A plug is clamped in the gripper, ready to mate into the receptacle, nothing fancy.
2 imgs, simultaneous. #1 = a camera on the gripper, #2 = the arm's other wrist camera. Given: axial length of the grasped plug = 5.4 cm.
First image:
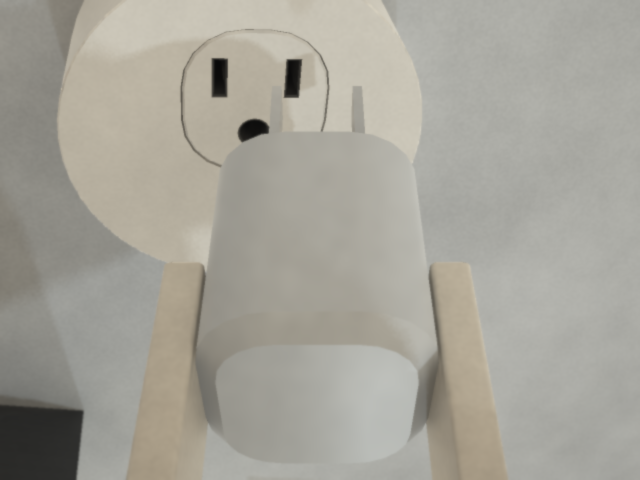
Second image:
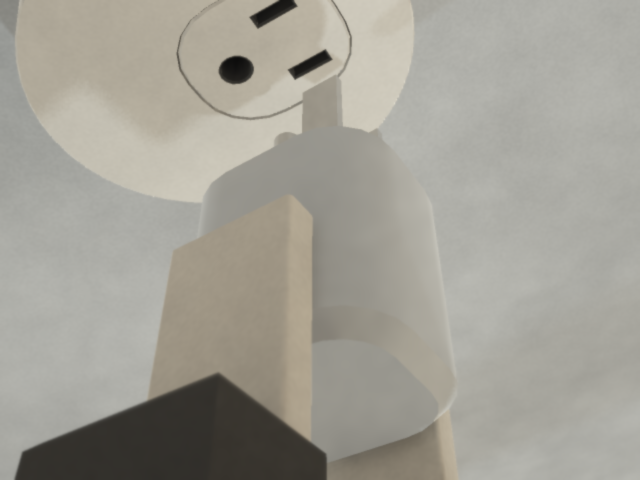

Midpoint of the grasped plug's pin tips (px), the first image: (317, 126)
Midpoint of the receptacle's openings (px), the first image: (255, 104)
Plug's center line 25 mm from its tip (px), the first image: (317, 234)
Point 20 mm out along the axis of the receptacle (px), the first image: (266, 168)
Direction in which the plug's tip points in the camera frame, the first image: [0.00, -0.72, 0.69]
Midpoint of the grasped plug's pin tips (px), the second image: (316, 126)
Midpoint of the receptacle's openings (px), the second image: (266, 53)
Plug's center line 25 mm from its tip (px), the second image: (316, 234)
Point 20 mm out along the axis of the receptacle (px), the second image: (283, 133)
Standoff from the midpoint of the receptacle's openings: 11.7 mm
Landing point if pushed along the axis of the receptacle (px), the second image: (305, 81)
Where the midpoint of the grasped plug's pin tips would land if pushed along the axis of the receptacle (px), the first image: (307, 91)
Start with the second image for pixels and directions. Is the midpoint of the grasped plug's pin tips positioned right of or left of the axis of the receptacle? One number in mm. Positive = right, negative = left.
5.5
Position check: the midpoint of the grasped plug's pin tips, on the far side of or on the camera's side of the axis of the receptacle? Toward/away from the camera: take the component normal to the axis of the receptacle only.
Far side
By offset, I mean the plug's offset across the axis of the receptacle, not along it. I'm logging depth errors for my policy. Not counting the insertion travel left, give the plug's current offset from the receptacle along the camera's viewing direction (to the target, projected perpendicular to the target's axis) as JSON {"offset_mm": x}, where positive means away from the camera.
{"offset_mm": 7.8}
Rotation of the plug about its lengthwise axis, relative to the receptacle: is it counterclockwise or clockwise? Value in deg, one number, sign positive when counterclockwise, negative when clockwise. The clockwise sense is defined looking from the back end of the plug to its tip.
6
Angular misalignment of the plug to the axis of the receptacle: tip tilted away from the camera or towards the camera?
Away
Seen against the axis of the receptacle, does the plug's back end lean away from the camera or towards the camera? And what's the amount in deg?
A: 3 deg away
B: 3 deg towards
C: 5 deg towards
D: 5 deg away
C
